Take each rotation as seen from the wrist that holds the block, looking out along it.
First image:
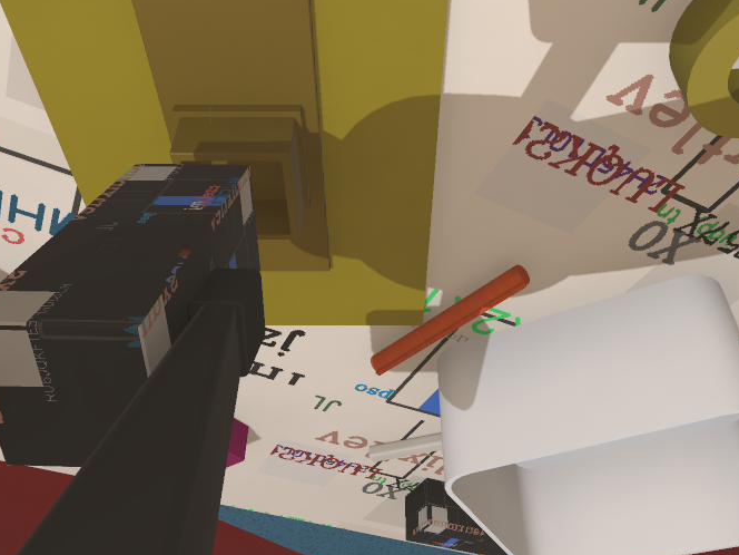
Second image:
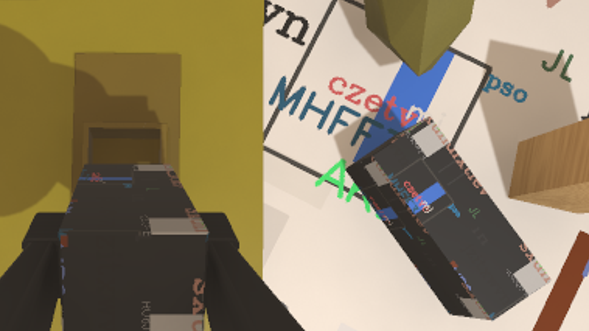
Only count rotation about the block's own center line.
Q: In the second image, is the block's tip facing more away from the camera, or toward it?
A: away
